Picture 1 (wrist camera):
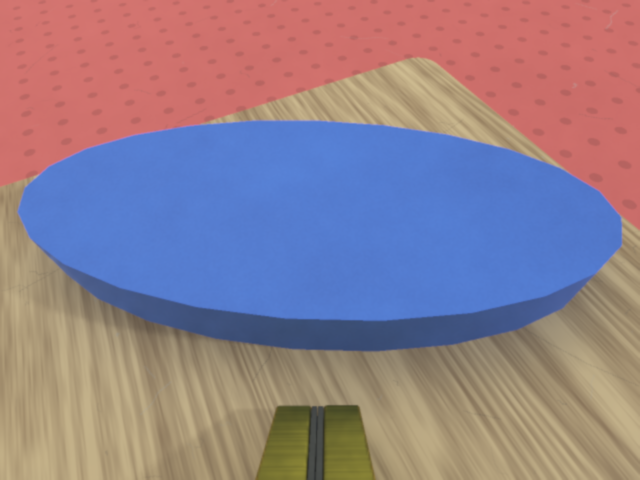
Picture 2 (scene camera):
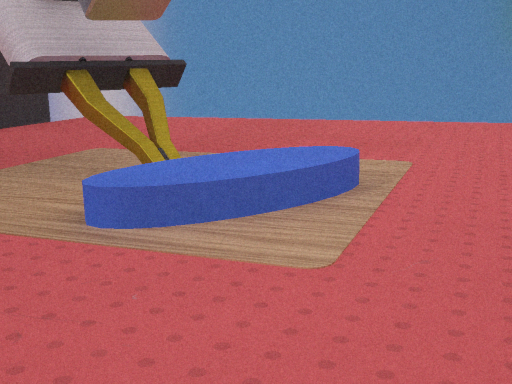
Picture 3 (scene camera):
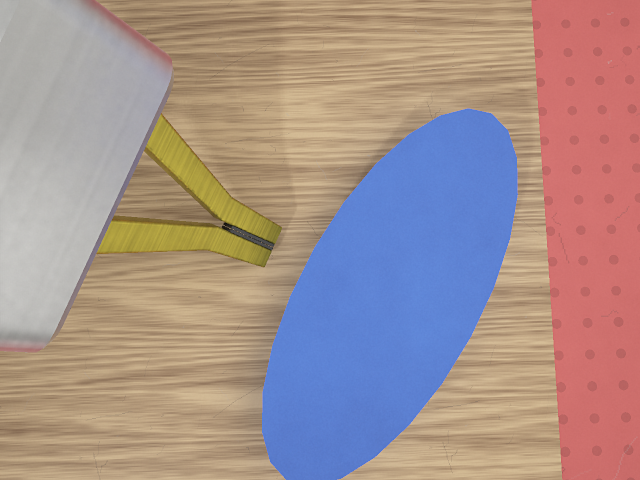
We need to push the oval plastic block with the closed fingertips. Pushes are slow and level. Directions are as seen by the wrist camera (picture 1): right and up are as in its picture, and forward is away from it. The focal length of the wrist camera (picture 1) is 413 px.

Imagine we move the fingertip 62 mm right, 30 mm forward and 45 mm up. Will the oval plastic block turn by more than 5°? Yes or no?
Yes
